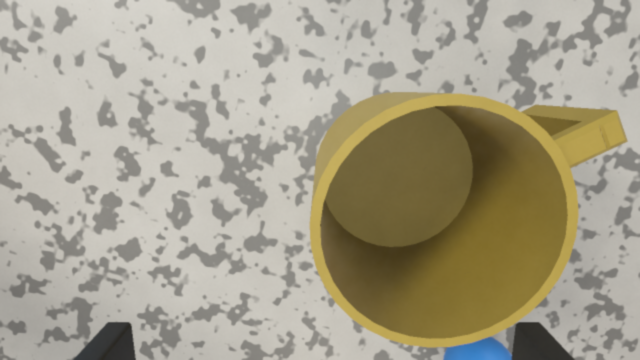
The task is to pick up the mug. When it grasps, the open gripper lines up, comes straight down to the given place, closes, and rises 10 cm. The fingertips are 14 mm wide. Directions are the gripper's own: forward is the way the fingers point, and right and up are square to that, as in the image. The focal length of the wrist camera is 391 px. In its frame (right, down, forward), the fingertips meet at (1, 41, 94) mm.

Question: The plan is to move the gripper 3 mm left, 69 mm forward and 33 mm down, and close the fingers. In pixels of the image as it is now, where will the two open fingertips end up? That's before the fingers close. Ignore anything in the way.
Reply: (210, 314) and (420, 314)

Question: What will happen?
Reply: A finger hits the mug on the way in.

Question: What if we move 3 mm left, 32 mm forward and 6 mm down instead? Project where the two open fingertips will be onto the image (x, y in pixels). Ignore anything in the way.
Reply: (173, 303) and (451, 303)

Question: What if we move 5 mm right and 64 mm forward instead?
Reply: (222, 247) and (448, 247)
